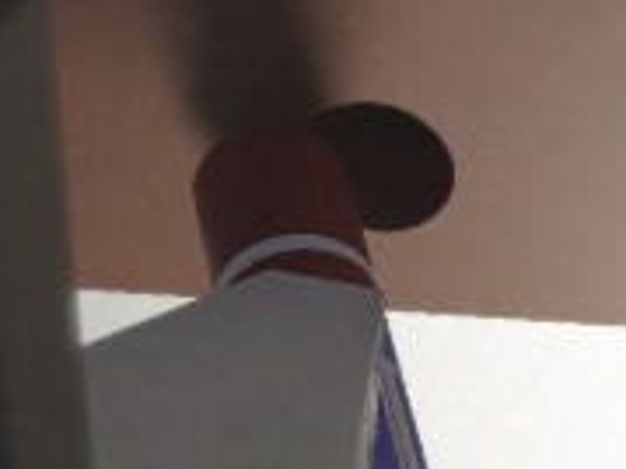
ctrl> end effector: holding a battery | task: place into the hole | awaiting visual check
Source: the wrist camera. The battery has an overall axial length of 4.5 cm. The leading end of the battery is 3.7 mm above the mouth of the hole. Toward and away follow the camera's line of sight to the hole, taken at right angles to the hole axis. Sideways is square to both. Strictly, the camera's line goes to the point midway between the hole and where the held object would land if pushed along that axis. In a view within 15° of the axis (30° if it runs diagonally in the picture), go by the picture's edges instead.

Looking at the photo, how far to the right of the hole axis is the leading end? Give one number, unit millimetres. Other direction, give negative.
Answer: -6.6

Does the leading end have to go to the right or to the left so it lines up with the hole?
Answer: Right

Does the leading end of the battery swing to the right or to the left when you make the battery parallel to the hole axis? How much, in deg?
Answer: Right, 17°

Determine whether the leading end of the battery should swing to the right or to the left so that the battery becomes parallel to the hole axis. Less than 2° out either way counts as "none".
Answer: Right

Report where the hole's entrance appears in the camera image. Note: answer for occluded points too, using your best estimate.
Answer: (376, 168)

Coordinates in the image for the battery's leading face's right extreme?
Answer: (342, 195)

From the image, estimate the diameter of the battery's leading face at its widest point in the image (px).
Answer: 149 px

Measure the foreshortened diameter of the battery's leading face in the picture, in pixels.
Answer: 115 px

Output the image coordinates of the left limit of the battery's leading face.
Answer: (196, 173)

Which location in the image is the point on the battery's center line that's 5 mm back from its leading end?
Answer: (280, 225)

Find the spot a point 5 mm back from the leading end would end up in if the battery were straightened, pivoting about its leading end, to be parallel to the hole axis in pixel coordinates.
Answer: (258, 223)

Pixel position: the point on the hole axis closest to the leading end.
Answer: (369, 195)

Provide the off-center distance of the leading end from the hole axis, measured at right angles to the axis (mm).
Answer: 6.8 mm

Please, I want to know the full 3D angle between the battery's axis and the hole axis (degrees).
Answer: 17°
